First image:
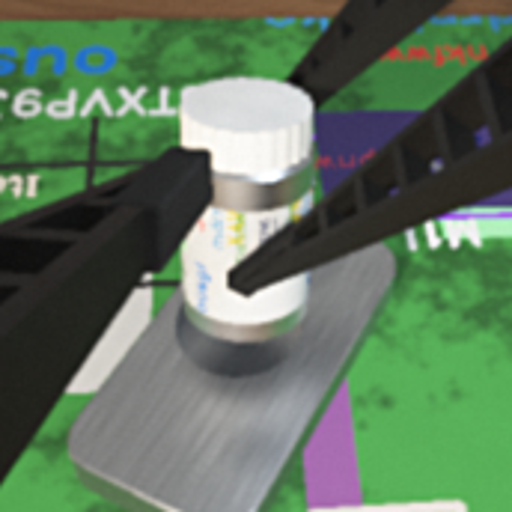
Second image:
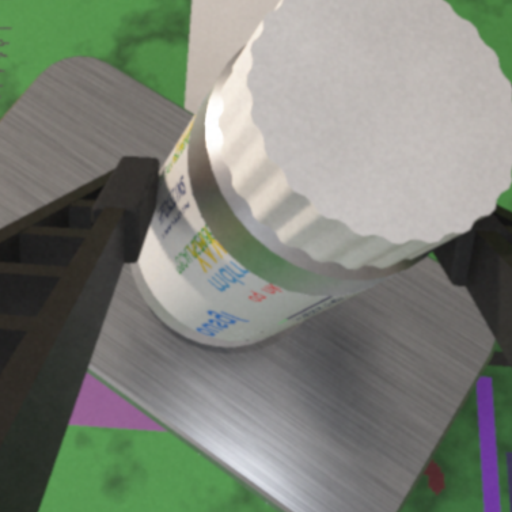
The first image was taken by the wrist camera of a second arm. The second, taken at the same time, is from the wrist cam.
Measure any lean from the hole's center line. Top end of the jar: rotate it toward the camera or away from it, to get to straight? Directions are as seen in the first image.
Toward
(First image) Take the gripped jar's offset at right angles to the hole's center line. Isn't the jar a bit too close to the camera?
Yes
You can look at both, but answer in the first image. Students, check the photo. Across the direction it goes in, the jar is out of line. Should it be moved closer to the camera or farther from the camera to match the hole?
Farther
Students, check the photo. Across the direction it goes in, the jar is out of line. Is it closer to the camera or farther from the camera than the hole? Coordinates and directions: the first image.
Closer
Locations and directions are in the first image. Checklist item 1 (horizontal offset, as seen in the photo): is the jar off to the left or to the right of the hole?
Right
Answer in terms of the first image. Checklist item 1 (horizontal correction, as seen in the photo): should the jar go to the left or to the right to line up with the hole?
Left
